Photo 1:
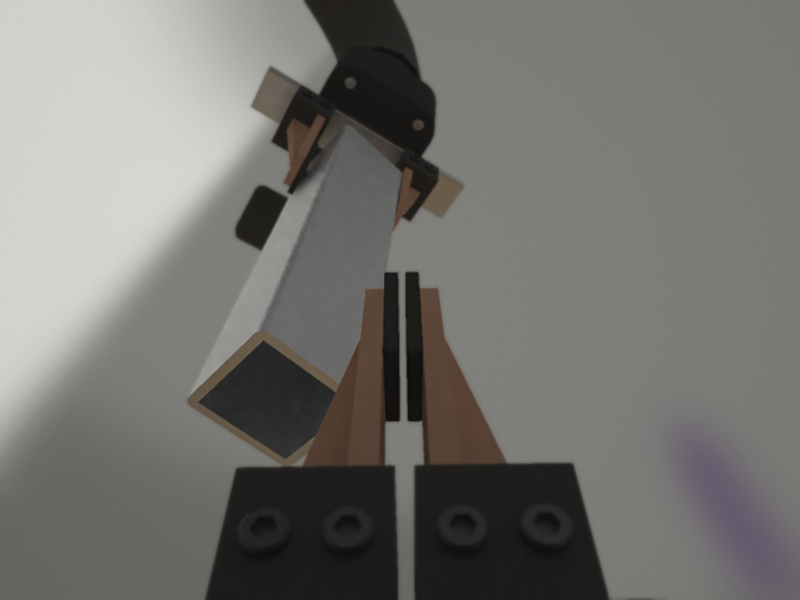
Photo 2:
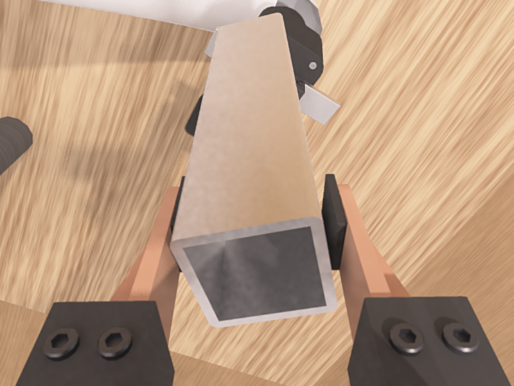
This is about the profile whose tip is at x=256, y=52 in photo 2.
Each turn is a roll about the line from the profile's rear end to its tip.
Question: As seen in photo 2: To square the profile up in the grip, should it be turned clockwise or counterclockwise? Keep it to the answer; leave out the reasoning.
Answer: clockwise
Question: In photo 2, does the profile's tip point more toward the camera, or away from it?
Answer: away
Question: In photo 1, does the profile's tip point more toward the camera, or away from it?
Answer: toward
